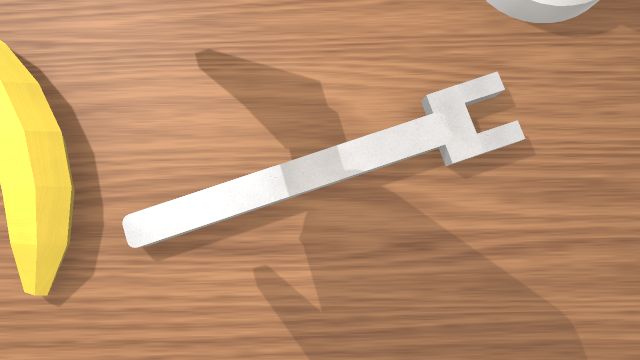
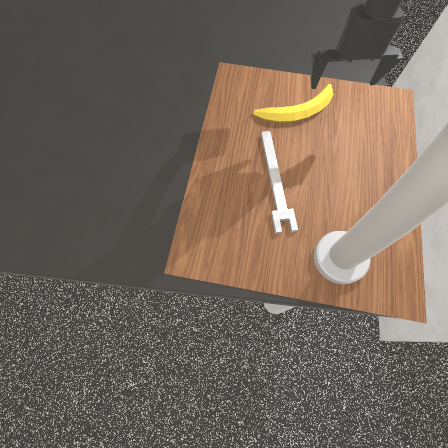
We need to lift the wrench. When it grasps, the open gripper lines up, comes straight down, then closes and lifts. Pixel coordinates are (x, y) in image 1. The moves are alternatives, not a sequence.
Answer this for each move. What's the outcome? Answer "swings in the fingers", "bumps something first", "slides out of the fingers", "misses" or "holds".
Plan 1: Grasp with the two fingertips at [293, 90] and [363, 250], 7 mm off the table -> holds
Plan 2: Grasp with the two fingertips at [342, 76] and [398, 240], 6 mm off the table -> holds
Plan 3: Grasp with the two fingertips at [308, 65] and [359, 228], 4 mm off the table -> holds
